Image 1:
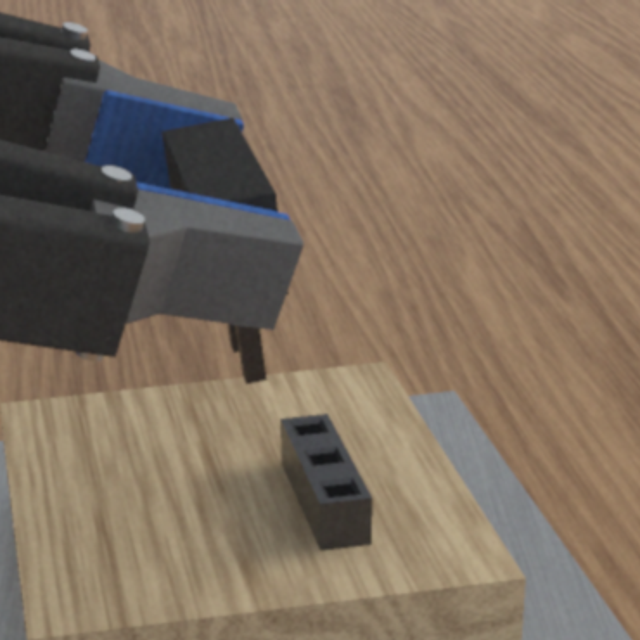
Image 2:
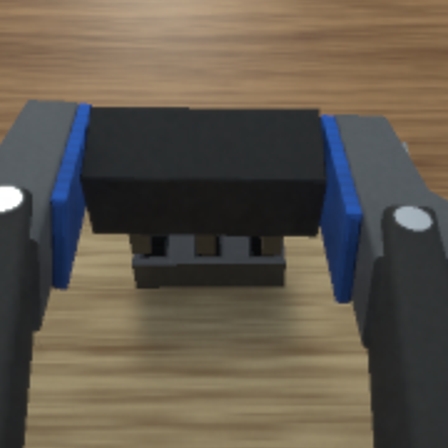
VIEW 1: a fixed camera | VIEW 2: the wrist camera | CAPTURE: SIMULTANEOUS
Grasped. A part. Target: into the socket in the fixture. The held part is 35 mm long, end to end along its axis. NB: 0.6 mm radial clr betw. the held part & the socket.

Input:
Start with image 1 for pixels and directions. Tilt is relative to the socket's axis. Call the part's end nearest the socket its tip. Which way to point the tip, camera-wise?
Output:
Toward the camera.
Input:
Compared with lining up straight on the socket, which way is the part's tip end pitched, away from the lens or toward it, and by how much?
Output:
Away from the lens, 3.1°
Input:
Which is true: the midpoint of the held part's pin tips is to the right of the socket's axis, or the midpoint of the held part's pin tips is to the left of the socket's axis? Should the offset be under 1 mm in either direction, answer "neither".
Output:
Left
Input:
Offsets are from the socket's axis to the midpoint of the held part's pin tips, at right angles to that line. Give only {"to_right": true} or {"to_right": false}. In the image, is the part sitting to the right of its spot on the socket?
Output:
{"to_right": false}
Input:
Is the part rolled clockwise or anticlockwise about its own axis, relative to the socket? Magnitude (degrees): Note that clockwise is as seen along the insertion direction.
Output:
Clockwise, 0.6°
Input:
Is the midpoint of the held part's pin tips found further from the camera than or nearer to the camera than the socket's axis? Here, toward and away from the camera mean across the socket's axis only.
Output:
Nearer
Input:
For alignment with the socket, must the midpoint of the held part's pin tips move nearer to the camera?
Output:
No
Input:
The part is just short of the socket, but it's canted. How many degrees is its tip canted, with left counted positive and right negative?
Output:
-5.6°
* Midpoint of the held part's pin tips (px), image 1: x=241, y=346
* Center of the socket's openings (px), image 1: x=324, y=456
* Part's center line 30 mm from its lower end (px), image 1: x=219, y=188
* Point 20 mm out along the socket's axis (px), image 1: x=323, y=357
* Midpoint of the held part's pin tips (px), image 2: x=206, y=245
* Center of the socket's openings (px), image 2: x=208, y=244
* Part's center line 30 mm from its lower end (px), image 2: x=203, y=159
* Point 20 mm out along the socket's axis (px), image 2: x=204, y=190
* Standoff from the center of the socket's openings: 24.2 mm
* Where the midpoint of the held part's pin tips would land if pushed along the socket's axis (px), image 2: x=211, y=310
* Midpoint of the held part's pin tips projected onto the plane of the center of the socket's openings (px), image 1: x=245, y=467
